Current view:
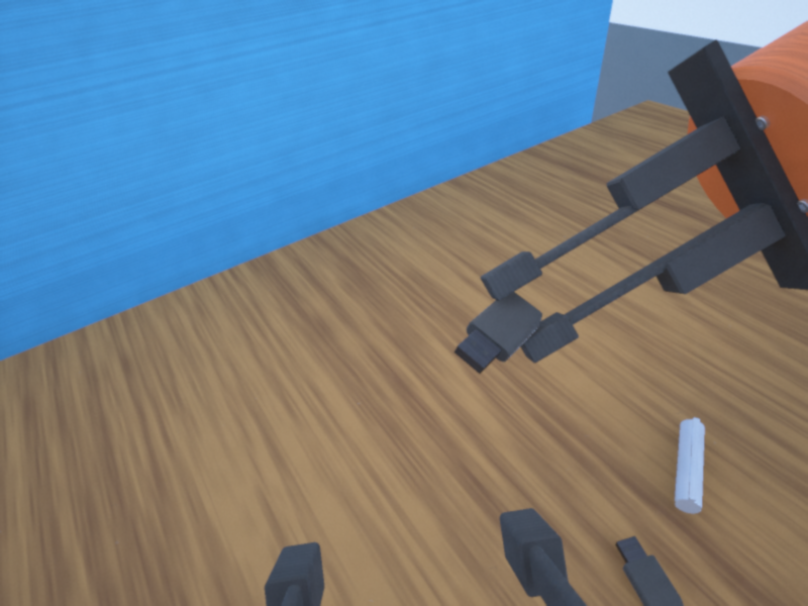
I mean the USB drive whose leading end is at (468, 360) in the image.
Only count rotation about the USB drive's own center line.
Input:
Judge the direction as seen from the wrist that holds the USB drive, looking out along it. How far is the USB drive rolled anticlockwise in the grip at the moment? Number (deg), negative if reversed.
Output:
-29
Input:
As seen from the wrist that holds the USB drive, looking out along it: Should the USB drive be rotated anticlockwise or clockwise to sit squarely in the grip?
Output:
anticlockwise
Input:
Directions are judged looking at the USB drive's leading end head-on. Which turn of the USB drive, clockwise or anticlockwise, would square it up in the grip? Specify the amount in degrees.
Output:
clockwise, 29°
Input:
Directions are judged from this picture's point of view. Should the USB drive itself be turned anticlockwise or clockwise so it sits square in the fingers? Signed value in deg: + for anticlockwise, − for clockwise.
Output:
-29
